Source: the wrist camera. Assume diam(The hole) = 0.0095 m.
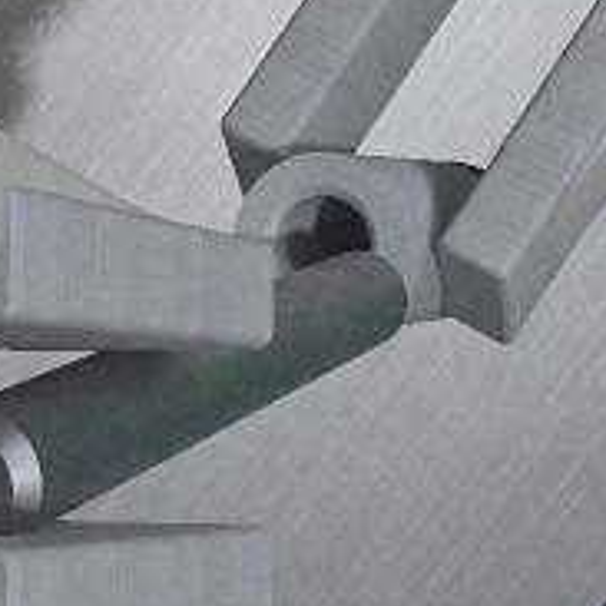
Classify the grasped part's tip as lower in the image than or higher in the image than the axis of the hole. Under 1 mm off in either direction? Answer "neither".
Lower

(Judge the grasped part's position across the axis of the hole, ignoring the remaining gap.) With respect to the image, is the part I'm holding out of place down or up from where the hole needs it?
down

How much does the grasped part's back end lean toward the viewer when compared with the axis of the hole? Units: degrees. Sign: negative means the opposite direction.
0

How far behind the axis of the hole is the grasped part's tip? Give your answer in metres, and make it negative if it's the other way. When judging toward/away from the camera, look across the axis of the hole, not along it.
-0.0047

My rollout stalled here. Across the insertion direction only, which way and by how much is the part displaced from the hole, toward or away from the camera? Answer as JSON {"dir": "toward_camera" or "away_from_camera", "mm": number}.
{"dir": "toward_camera", "mm": 4.7}
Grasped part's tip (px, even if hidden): [363, 298]
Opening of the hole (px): [319, 244]
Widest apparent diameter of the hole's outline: 101 px
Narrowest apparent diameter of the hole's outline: 95 px
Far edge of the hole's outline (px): [271, 248]
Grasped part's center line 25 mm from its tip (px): [273, 340]
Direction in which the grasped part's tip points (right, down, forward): [0.41, -0.19, 0.89]
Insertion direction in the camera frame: [0.41, -0.08, 0.91]
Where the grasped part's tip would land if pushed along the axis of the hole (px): [370, 297]
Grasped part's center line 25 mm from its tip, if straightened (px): [271, 308]
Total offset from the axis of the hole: 0.0070 m
